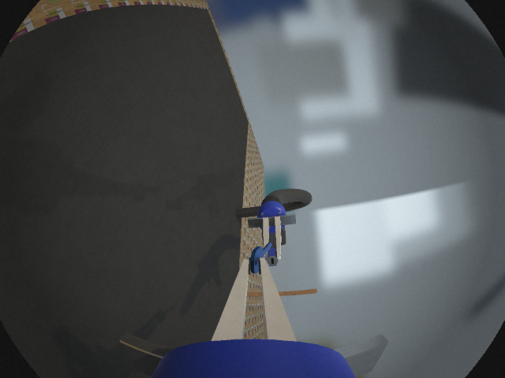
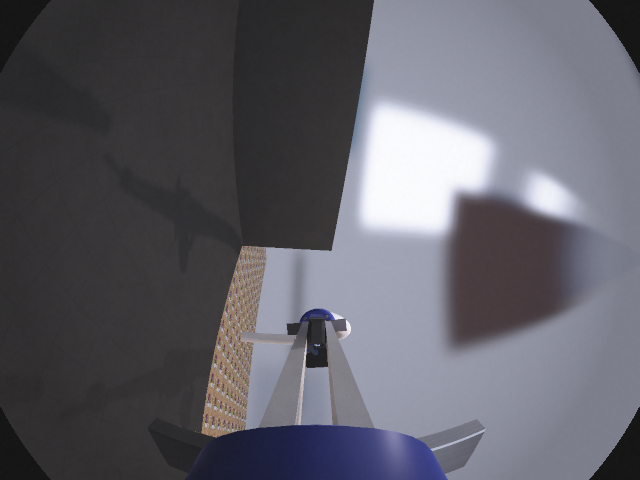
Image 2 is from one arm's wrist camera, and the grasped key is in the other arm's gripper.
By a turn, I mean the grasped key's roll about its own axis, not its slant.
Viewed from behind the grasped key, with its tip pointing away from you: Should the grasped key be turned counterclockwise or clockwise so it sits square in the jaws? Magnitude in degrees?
clockwise, 1.0 degrees

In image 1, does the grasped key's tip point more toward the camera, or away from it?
away
